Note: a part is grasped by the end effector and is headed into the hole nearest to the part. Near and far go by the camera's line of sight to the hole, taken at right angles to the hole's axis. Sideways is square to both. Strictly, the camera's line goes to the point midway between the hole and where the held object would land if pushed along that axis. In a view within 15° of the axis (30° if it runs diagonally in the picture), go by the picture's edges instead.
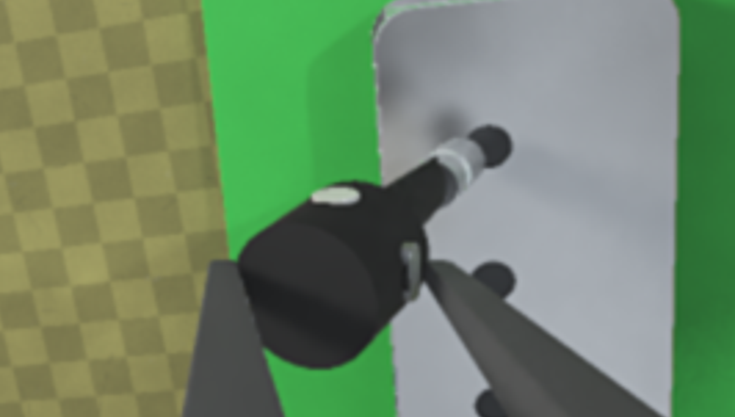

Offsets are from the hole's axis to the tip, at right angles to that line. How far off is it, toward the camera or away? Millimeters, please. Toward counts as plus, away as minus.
+3.7 mm
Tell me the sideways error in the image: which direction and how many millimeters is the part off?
Left, 6.6 mm
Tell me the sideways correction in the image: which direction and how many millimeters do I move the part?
Right, 6.6 mm
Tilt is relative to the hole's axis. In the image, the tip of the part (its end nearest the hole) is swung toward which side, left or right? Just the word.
right
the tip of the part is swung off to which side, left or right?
right
